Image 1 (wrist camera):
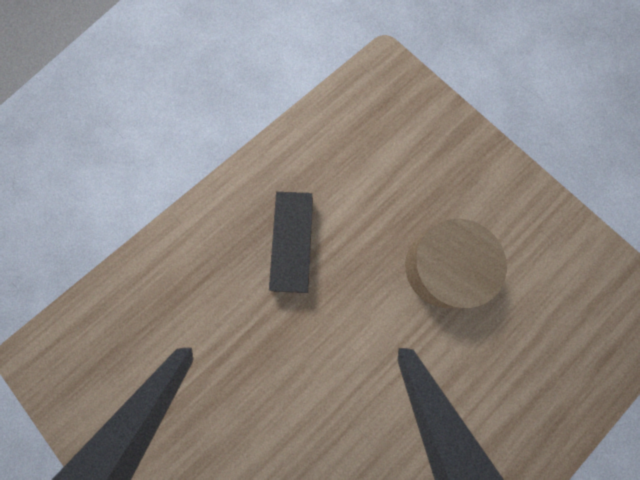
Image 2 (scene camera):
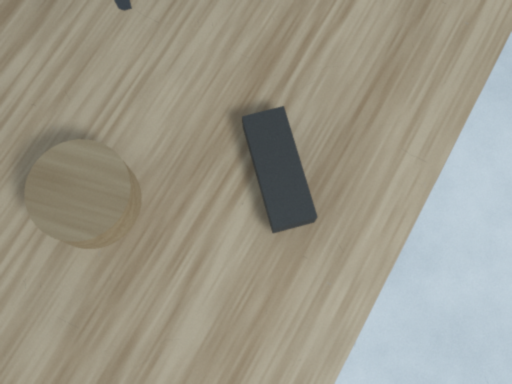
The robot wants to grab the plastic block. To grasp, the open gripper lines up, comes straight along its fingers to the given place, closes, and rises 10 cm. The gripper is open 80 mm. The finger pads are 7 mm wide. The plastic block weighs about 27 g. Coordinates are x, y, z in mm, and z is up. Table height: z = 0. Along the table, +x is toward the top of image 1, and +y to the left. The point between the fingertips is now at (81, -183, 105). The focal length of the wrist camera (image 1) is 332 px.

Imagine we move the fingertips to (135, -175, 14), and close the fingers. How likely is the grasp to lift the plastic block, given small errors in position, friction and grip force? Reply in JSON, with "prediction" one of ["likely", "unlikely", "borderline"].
{"prediction": "likely"}

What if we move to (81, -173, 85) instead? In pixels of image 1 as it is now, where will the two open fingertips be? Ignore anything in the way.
(187, 347) and (365, 347)

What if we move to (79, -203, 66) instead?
(261, 346) and (420, 346)
